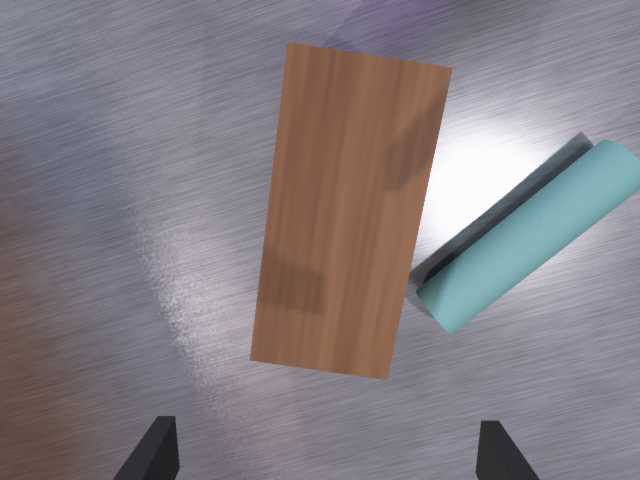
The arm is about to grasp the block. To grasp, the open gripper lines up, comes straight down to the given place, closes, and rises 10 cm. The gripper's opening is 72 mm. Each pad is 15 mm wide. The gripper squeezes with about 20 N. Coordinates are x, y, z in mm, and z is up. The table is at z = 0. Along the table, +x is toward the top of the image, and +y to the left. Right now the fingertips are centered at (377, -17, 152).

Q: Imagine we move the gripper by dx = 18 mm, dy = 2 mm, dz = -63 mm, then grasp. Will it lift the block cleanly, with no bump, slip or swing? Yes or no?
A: No
